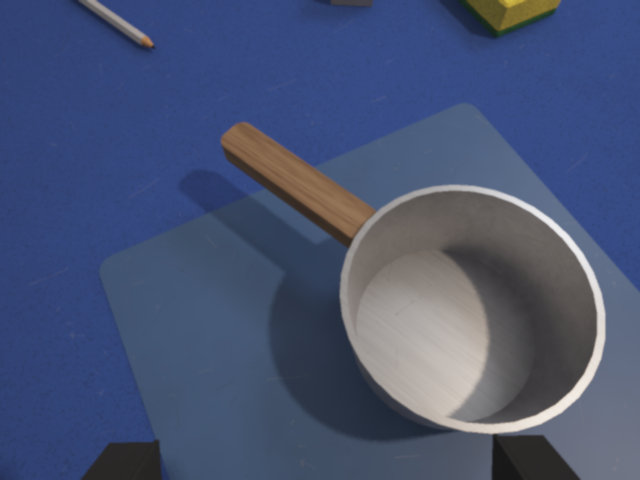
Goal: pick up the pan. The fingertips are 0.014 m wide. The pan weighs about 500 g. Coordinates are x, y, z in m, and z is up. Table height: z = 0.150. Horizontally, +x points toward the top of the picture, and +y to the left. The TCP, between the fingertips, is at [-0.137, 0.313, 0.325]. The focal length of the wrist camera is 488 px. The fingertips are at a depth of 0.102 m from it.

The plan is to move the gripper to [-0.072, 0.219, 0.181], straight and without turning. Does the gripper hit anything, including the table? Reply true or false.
true

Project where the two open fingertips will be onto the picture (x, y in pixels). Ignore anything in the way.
[436, 345] and [566, 343]

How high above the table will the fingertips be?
0.031 m
